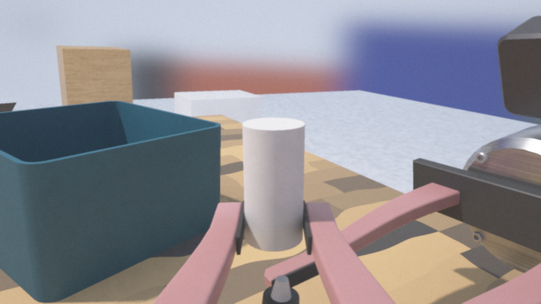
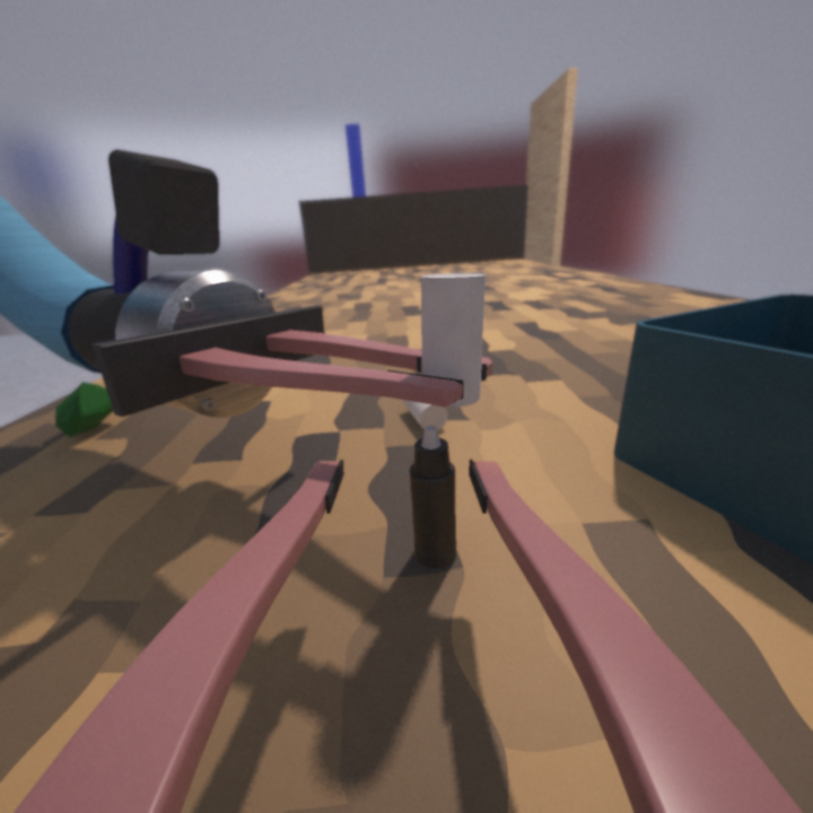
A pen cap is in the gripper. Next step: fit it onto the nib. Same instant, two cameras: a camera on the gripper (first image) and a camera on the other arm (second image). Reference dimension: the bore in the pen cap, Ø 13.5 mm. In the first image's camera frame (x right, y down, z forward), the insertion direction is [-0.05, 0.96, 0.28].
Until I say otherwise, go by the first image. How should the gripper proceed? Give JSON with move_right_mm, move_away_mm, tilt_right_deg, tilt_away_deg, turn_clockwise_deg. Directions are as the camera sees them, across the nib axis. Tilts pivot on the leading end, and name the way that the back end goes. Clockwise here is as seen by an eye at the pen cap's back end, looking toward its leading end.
{"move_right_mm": 3.2, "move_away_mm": -5.7, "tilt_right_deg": 3, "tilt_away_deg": -1, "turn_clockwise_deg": 0}
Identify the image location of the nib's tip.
(282, 278)
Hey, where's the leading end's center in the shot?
(273, 237)
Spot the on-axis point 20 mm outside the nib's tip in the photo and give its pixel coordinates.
(286, 217)
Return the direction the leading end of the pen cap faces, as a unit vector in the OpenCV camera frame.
[0.00, 0.96, 0.27]
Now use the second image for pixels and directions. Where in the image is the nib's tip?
(430, 428)
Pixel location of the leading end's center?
(450, 397)
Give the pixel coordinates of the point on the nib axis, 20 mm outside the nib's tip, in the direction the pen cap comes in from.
(428, 367)
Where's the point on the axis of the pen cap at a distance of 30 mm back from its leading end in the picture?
(452, 294)
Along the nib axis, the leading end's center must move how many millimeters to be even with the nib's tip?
10.3 mm
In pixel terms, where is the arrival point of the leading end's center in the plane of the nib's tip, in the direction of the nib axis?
(451, 427)
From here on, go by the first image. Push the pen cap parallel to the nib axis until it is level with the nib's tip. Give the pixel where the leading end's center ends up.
(272, 267)
